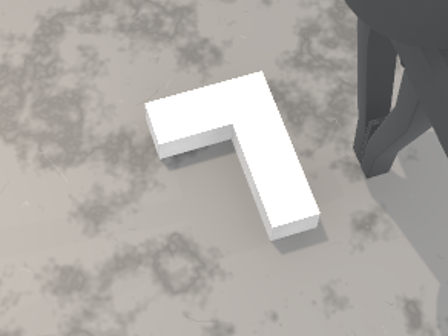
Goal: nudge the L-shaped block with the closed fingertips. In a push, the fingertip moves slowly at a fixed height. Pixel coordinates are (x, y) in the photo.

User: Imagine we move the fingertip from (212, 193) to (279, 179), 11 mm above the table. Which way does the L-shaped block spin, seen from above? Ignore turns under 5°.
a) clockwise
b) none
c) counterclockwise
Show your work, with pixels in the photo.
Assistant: In the photo, it goes mostly right.
The center of mass is at (241, 143).
The push's line passes below the center of mass.
Pushing right, below the center of mass, turns it counterclockwise.
Answer: c
